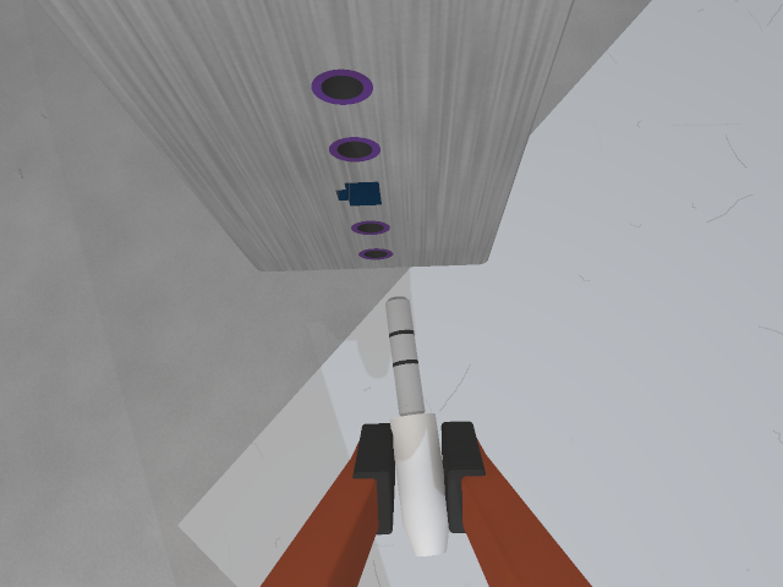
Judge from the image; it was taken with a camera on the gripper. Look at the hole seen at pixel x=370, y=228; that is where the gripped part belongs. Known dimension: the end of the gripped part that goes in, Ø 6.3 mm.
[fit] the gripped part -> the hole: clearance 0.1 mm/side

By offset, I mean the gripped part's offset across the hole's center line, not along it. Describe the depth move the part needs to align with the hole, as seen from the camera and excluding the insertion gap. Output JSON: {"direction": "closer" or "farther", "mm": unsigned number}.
{"direction": "closer", "mm": 10.6}

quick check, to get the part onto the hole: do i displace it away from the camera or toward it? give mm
toward the camera, 10.6 mm
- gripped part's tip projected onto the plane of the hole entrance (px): [395, 242]
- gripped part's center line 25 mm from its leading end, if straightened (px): [399, 397]
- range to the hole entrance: 15.8 cm
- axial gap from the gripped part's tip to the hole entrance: 15.4 mm

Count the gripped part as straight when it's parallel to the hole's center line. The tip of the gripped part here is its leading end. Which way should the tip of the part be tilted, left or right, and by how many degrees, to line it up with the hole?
Right, 6 degrees
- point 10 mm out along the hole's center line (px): [371, 266]
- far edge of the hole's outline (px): [370, 232]
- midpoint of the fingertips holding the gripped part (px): [418, 448]
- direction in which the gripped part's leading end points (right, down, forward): [-0.12, -0.95, 0.28]
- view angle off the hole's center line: 69 deg
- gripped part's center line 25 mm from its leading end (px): [409, 396]

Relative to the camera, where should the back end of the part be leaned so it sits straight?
Away from the camera

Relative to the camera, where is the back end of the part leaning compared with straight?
Toward the camera
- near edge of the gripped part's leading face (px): [397, 296]
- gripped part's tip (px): [396, 298]
